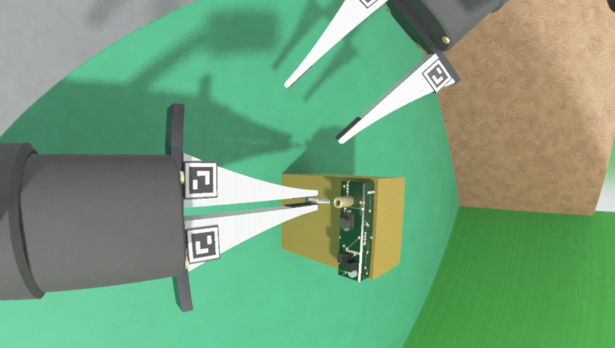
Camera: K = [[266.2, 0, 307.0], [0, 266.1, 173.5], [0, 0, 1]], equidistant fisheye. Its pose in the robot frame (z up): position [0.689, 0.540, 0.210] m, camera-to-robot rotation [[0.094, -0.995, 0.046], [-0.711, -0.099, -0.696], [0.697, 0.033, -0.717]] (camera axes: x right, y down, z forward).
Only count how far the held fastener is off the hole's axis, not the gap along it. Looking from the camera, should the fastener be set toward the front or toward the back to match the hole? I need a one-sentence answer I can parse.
It should be set toward the front.
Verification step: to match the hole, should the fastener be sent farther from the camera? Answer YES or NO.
NO
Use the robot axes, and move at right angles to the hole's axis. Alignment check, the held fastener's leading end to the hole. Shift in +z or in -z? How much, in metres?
+z, 0.007 m
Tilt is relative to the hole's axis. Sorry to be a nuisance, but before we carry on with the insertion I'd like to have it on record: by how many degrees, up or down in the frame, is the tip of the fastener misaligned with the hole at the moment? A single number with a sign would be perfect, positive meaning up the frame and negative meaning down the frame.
-9.4°
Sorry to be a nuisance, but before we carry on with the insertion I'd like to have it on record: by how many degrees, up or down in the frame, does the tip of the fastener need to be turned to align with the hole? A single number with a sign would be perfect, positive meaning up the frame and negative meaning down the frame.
+9.4°
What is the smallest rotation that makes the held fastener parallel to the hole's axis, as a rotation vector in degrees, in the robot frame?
[4, 0, 9]
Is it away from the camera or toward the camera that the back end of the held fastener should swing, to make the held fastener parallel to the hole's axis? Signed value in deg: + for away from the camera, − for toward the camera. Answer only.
-1.7
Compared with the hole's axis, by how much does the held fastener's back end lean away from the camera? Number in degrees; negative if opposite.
1.7
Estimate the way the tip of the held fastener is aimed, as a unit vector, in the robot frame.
[-0.04, -1.00, 0.06]
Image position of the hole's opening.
(337, 202)
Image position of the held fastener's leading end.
(328, 201)
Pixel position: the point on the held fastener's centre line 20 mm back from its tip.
(307, 199)
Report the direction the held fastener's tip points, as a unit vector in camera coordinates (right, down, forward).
[0.75, 0.14, 0.65]
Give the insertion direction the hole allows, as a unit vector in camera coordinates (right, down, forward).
[0.72, -0.01, 0.70]
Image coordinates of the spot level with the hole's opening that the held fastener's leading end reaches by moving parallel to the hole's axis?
(329, 201)
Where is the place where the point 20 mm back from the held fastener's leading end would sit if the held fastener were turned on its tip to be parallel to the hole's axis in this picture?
(308, 204)
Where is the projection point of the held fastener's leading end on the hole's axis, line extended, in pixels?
(336, 202)
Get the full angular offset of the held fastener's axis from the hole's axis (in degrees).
9.5°
